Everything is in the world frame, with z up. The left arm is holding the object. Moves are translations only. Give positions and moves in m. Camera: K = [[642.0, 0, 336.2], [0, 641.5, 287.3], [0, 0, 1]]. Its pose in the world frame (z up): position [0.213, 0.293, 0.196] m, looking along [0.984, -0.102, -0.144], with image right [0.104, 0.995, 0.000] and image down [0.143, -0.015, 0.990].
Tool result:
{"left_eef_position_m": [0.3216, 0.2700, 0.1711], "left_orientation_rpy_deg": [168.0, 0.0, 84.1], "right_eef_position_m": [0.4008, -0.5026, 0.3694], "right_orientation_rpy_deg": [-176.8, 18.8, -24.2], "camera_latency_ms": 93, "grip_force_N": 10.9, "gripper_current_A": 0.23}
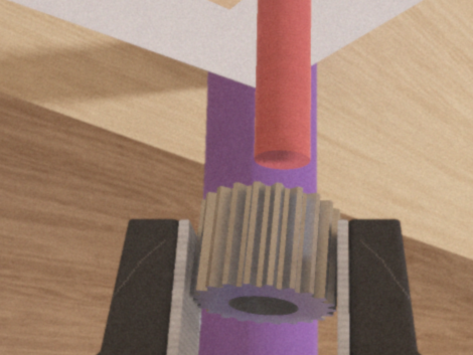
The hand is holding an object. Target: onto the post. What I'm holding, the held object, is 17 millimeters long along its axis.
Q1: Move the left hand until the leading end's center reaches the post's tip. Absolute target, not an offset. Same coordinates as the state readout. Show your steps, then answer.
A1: Now at [0.3216, 0.2700, 0.1711]
Move by [0.0075, 0.0003, -0.0126]
x: 0.3216 + 0.0075 = 0.3291
y: 0.2700 + 0.0003 = 0.2703
z: 0.1711 - 0.0126 = 0.1585
Final answer: [0.3291, 0.2703, 0.1585]
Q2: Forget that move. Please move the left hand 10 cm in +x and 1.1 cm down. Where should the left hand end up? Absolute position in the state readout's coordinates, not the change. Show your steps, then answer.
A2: Now at [0.3216, 0.2700, 0.1711]
Move by [0.1000, 0.0000, -0.0110]
x: 0.3216 + 0.1000 = 0.4216
y: 0.2700 + 0.0000 = 0.2700
z: 0.1711 - 0.0110 = 0.1601
Final answer: [0.4216, 0.2700, 0.1601]
